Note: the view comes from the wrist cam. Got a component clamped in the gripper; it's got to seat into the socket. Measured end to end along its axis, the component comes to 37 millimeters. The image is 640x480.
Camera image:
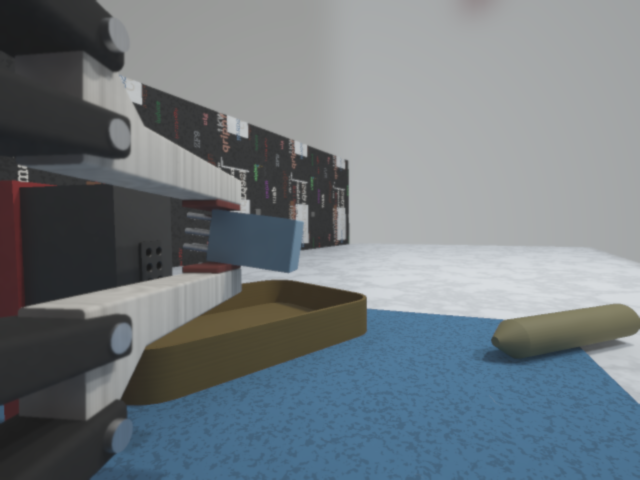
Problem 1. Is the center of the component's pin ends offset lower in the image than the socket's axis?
No

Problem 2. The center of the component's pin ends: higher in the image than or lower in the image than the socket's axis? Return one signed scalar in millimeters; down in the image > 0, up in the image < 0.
-12

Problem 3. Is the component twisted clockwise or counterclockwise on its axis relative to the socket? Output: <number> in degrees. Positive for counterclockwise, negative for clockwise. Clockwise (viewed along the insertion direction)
-2

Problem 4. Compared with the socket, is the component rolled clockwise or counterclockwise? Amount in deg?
2° clockwise

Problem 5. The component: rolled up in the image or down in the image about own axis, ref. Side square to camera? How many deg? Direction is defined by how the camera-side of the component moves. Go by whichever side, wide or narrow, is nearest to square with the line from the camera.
4° down

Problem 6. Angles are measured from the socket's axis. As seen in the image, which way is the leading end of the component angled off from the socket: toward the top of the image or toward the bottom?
top

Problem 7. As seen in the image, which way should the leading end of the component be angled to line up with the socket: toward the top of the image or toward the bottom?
bottom

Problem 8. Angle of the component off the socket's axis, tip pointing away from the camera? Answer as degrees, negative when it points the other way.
-1
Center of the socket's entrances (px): (154, 266)
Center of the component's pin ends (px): (190, 230)
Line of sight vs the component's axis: 60°
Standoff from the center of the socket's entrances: 14 mm
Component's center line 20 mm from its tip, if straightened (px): (247, 230)
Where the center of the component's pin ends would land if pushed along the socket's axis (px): (154, 231)
